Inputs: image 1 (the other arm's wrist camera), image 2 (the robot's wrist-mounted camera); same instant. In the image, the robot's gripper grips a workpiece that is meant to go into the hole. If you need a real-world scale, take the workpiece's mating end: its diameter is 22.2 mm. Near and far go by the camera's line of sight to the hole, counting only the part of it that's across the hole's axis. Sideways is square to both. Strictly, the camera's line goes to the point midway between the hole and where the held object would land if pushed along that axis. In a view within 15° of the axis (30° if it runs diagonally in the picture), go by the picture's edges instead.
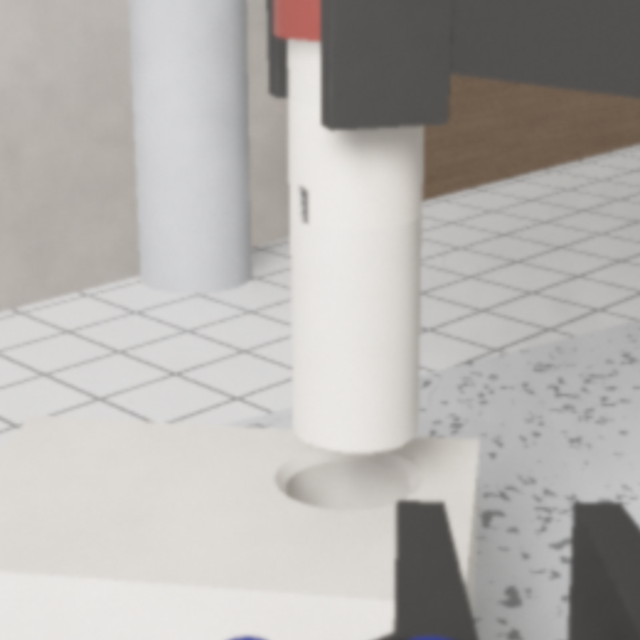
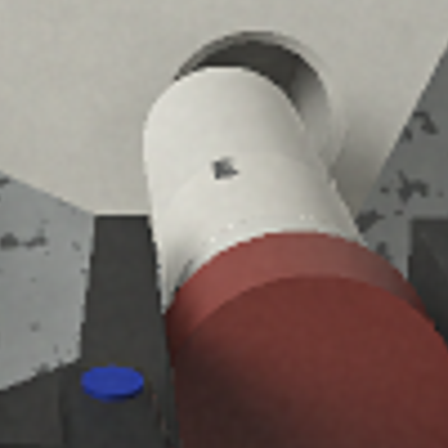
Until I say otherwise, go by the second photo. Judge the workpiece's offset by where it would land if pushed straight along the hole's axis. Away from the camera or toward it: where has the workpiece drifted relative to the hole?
Toward it
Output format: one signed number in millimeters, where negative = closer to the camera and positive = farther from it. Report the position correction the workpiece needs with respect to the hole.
2
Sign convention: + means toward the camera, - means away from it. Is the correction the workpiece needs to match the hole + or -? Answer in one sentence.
The correction is -.
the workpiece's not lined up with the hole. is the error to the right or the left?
to the left
